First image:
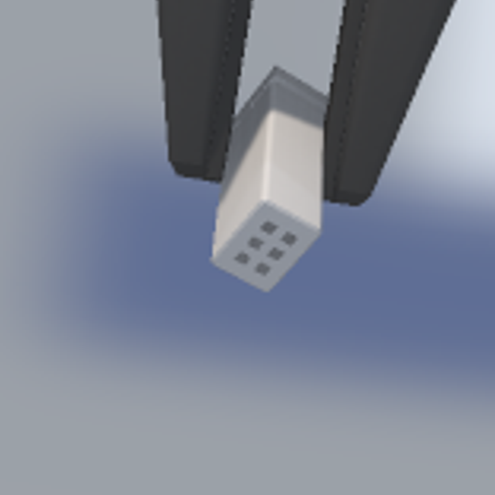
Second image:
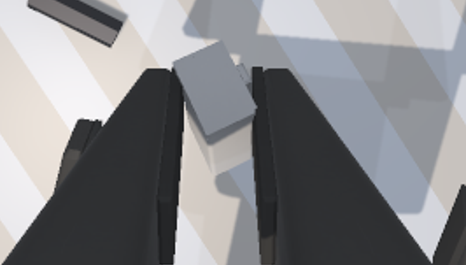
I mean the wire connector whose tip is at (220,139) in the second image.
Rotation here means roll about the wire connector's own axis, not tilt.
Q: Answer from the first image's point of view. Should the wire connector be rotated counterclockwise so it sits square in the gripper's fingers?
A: Yes
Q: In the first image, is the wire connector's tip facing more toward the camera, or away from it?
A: Toward
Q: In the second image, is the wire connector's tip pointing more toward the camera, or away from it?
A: Away
